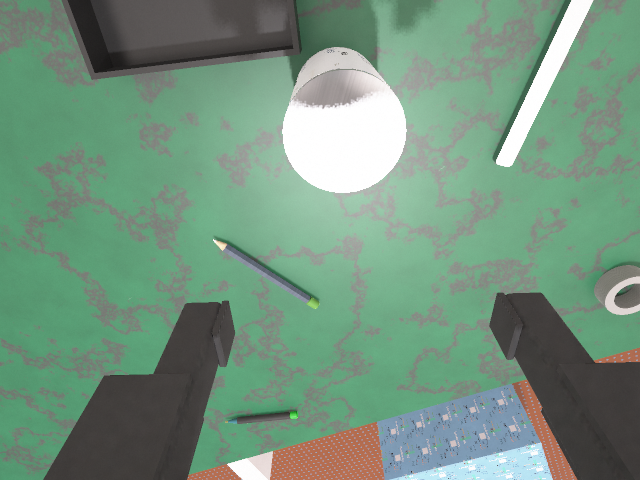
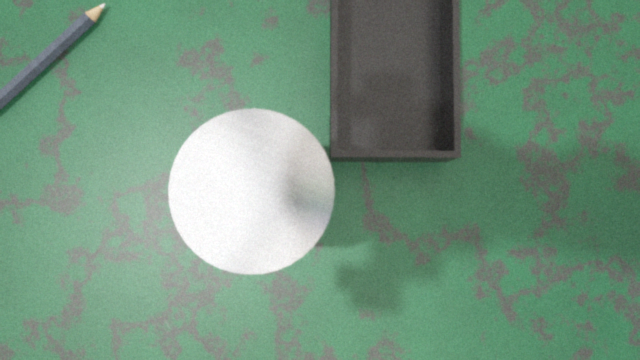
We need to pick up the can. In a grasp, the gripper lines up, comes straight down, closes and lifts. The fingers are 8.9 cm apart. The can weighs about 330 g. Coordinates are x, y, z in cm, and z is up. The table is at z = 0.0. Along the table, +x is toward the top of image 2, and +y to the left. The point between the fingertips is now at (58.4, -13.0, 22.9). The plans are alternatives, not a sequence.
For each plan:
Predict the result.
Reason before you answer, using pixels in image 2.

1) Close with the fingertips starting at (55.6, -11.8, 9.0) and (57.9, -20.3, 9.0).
Open fingertips: (170, 250) and (353, 199)
Their height above the table: 9.0 cm
Way in: clear.
The fingers overlap it by 3.2 cm from their tips.
Width at the pads: 6.3 cm
Once gripped, the pads press on it about 15° from head-on.
Weight: about 330 g
Center of mass: (269, 194), 1.4 cm horizontally from the middle of where it's gripped
The pads can hold that.
Answer: It's held firmly, and lifts cleanly.

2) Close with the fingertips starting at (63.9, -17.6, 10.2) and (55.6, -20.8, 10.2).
Open fingertips: (294, 67) and (366, 252)
Their height above the table: 10.2 cm
Way in: clear.
The fingers overlap it by 2.0 cm from their tips.
They meet a corner or a slope.
That's too steep for friction to hold.
Answer: It slips out as the fingers close.

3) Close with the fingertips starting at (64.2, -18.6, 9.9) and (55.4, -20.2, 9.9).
Open fingertips: (317, 62) and (352, 254)
Their height above the table: 9.9 cm
Way in: clear.
The fingers overlap it by 2.3 cm from their tips.
They only catch its edge, so the first finger pushes it aside.
Answer: A finger catches its edge, and pushes it aside.

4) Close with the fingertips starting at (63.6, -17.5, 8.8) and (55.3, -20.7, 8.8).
Open fingertips: (294, 81) and (361, 254)
Their height above the table: 8.8 cm
Way in: clear.
The fingers overlap it by 3.4 cm from their tips.
They meet a corner or a slope.
That's too steep for friction to hold.
Answer: It slips out as the fingers close.

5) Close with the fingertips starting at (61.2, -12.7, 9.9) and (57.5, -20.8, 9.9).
Open fingertips: (187, 126) and (364, 208)
Their height above the table: 9.9 cm
Way in: clear.
The fingers overlap it by 2.3 cm from their tips.
Width at the pads: 6.3 cm
Once gripped, the pads press on it about 10° from head-on.
Weight: about 330 g
Center of mass: (269, 194), 1.3 cm horizontally from the middle of where it's gripped
The pads can hold that.
Answer: It's held firmly, and lifts cleanly.

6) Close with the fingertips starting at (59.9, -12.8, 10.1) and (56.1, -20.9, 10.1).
Open fingertips: (187, 154) and (367, 239)
Their height above the table: 10.1 cm
Way in: clear.
The fingers overlap it by 2.1 cm from their tips.
Width at the pads: 6.6 cm
Once gripped, the pads press on it head-on.
Weight: about 330 g
Center of mass: (269, 194), 0.1 cm horizontally from the middle of where it's gripped
The pads can hold that.
Answer: It's held firmly, and lifts cleanly.

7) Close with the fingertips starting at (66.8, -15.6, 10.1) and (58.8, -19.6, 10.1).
Open fingertips: (250, 5) and (338, 178)
Their height above the table: 10.1 cm
Way in: a finger hits the can at (326, 187).
Answer: A finger hits the can on the way in.

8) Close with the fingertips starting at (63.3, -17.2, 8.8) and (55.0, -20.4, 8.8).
Open fingertips: (288, 87) and (355, 260)
Their height above the table: 8.8 cm
Way in: clear.
The fingers overlap it by 3.4 cm from their tips.
They meet a corner or a slope.
That's too steep for friction to hold.
Answer: It slips out as the fingers close.
